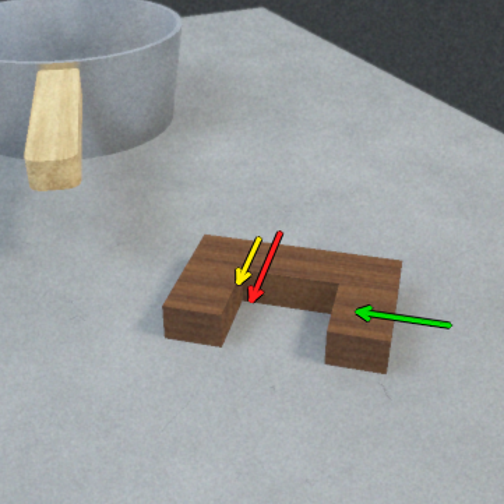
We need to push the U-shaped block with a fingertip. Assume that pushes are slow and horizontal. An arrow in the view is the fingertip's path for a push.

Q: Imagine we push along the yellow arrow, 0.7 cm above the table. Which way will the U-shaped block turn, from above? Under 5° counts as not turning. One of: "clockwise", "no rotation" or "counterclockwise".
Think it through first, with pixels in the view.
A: The push goes from (259, 238) to (238, 282).
In the view, it goes mostly down.
The center of mass is at (289, 292).
The push's line passes left of the center of mass.
Pushing down, left of the center of mass, turns it counterclockwise.
Answer: counterclockwise
